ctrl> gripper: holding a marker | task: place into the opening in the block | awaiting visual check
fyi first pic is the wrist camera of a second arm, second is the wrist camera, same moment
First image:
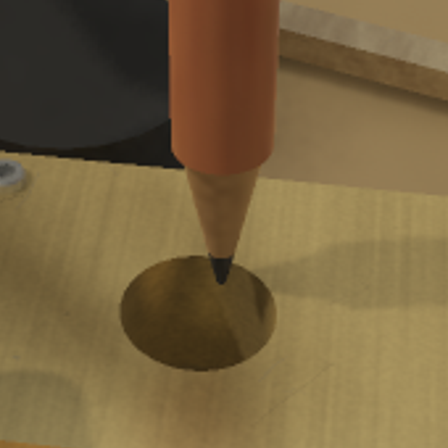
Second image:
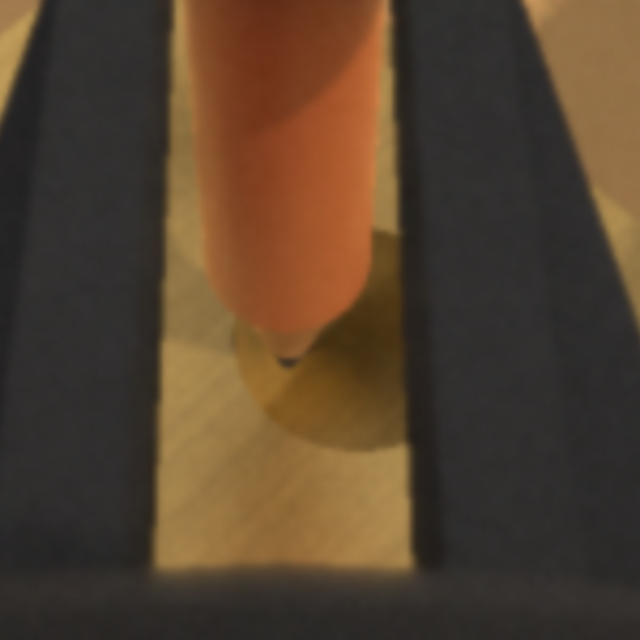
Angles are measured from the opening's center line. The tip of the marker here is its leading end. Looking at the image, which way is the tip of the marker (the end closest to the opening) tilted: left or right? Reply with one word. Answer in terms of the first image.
right
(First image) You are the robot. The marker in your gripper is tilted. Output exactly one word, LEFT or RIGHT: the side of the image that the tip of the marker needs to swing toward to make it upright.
LEFT
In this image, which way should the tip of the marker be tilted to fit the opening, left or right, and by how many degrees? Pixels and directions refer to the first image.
Left, 2.5 degrees
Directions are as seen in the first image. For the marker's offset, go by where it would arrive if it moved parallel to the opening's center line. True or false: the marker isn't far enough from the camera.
False
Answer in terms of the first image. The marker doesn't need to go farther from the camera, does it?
No, it doesn't.
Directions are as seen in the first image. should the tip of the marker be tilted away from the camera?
yes
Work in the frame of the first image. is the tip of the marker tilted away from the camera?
no
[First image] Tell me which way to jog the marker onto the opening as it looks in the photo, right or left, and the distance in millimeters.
Left, 3 millimeters
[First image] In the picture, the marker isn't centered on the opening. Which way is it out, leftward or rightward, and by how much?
Rightward, 3 mm
